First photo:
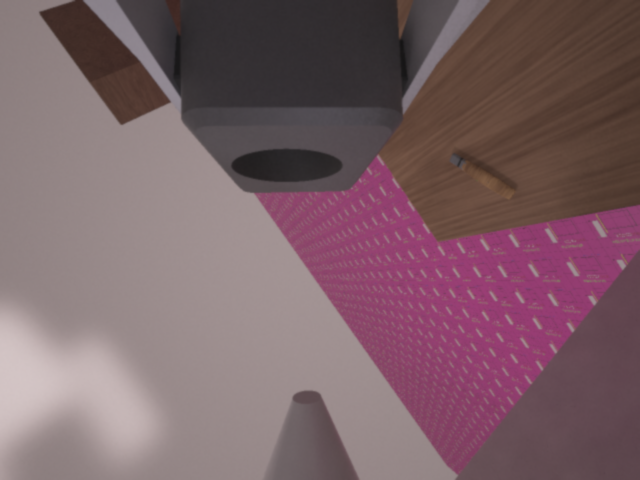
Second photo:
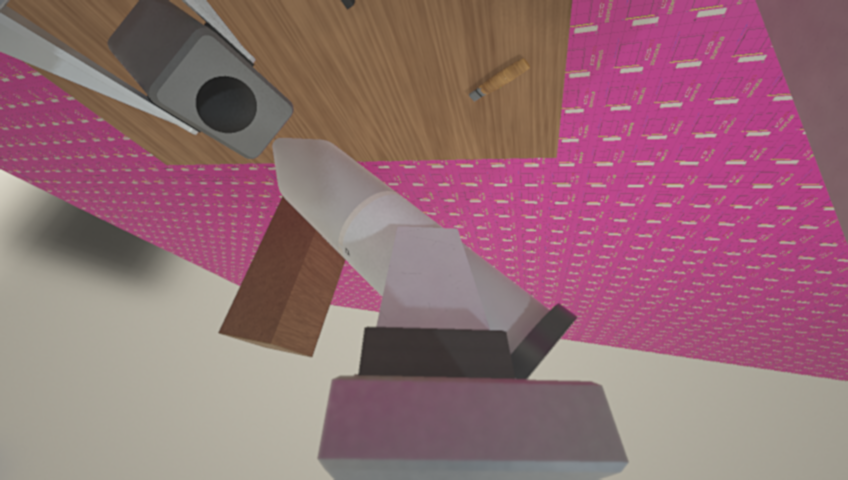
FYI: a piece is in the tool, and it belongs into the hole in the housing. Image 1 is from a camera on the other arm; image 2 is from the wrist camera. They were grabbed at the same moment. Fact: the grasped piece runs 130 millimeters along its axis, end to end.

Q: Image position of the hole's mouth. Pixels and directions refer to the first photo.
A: (288, 168)
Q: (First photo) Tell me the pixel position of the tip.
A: (306, 396)
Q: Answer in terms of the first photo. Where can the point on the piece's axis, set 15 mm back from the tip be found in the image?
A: (308, 459)
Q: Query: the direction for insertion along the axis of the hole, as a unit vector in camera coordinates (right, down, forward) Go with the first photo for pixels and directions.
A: [-0.03, -1.00, 0.06]
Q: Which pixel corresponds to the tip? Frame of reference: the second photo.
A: (280, 145)
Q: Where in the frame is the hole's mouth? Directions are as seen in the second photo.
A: (228, 106)
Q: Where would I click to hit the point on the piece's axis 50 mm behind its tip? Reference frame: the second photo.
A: (349, 205)
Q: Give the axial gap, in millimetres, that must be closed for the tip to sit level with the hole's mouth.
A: 58.9 mm
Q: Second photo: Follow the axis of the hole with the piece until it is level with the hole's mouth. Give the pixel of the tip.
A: (224, 95)
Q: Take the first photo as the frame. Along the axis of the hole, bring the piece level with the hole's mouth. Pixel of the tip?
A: (299, 163)
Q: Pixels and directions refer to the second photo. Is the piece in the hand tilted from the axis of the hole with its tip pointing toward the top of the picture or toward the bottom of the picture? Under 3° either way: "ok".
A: ok
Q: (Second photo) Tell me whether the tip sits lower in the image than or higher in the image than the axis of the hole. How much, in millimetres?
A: higher, 5.6 mm
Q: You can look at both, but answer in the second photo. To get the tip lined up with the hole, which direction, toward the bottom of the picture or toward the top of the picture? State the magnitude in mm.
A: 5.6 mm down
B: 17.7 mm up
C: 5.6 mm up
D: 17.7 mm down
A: A
